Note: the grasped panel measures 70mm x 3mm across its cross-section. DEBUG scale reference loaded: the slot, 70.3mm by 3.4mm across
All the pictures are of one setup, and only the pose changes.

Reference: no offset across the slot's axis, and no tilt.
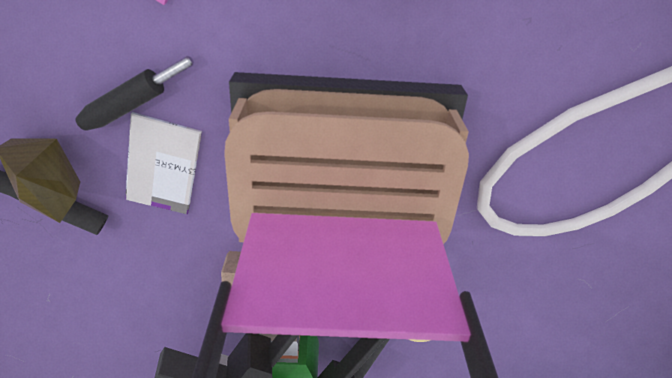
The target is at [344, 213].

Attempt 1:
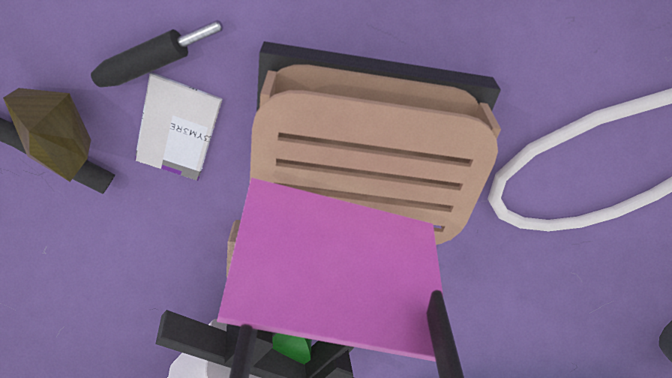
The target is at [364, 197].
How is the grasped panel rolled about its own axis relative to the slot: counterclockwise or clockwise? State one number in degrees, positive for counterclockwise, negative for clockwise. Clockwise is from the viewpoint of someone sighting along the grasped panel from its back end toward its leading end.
-10

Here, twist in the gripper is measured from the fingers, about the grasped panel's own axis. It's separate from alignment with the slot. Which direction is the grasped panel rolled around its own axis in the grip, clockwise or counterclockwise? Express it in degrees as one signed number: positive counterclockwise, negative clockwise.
-16

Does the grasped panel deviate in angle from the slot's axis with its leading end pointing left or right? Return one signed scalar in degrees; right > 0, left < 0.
2

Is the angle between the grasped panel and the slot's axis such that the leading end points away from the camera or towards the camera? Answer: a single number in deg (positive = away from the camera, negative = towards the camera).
-8
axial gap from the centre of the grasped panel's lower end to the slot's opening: 8.6 mm

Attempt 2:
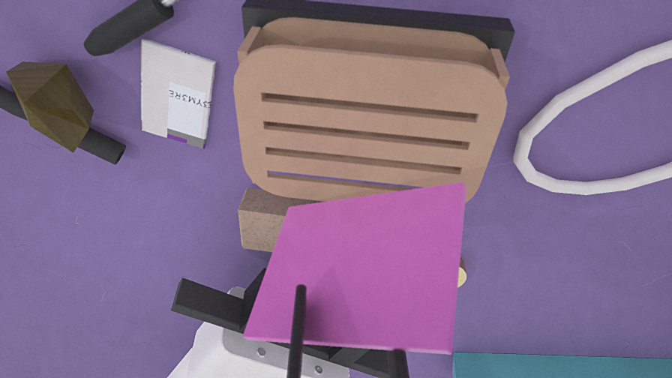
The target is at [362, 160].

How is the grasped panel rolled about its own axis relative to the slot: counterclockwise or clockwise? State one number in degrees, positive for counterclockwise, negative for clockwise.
32

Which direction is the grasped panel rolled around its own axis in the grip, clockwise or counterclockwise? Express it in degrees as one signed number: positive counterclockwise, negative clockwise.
34

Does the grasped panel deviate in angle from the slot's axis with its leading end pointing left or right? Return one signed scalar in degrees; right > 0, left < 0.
7

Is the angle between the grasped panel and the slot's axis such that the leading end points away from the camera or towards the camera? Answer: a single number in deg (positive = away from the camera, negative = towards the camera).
-12
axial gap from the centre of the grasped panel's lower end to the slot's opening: 9.7 mm
